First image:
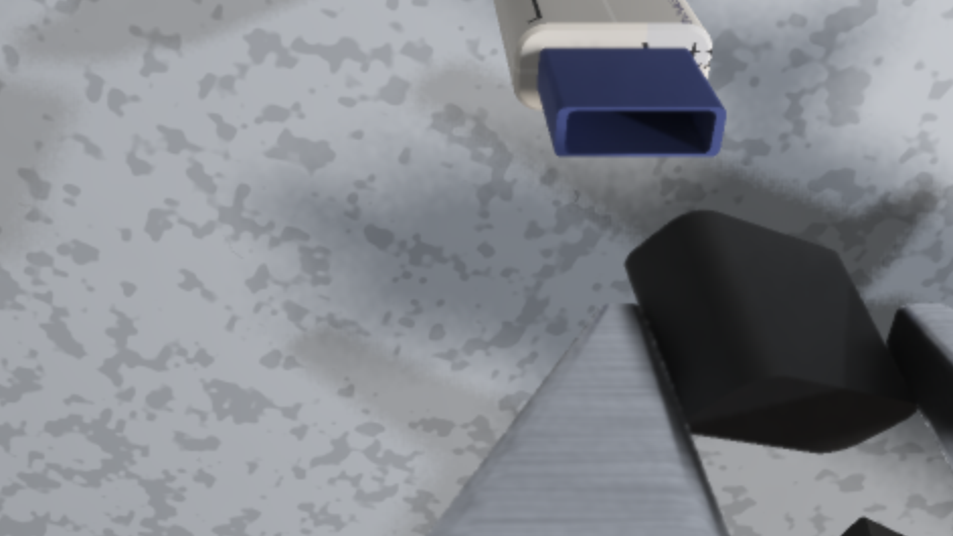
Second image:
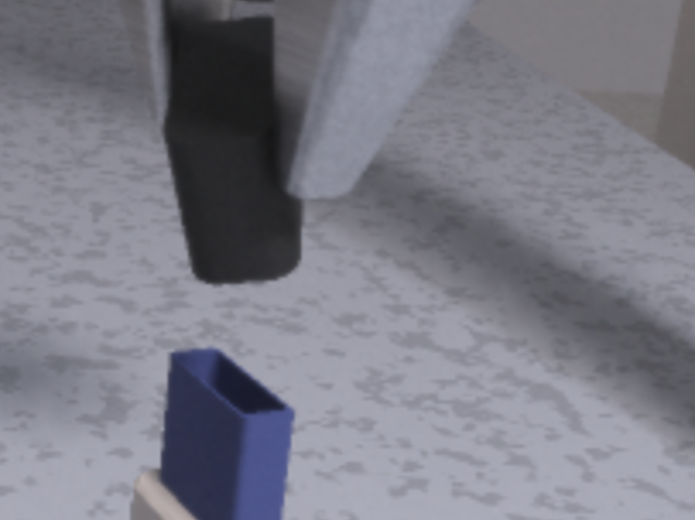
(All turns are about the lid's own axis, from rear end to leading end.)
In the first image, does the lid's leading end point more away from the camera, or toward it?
Away
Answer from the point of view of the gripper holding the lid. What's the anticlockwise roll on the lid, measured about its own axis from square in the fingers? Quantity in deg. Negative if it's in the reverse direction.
-34
